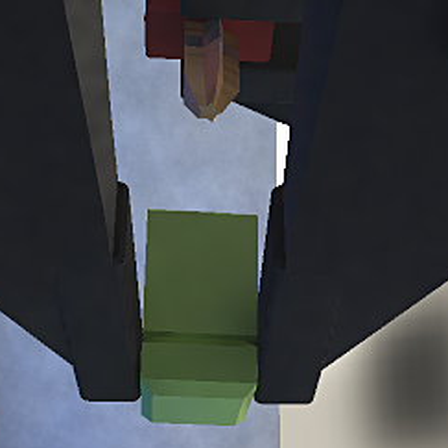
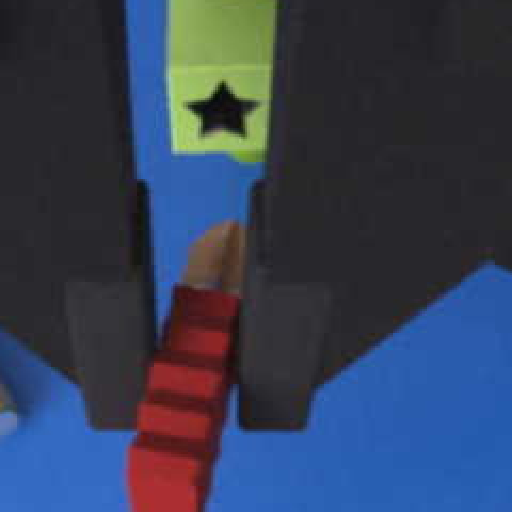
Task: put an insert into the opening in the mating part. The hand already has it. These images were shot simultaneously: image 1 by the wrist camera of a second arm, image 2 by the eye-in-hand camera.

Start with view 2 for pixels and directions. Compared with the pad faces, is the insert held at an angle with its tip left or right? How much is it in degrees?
12° right
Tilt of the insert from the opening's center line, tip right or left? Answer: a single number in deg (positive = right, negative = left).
+12
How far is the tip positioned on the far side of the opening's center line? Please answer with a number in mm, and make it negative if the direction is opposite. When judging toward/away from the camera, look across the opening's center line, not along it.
-0.8
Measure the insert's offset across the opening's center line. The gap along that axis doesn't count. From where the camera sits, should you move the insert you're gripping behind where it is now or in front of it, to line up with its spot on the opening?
Behind
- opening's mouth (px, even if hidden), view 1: x=199, y=238
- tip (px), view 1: x=209, y=112
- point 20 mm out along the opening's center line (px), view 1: x=202, y=108
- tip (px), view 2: x=233, y=227
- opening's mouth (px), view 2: x=223, y=113
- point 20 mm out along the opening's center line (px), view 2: x=223, y=242
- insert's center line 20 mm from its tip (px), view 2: x=197, y=374
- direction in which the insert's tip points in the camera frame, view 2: [0.21, -0.90, 0.38]
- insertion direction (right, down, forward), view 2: [0.01, -0.91, 0.41]
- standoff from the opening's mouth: 18.5 mm
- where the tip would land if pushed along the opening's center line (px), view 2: x=232, y=108
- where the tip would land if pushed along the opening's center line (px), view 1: x=206, y=233
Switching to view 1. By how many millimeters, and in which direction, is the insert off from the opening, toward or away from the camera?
1.1 mm toward the camera
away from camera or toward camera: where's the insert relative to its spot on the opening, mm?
toward camera, 1.1 mm
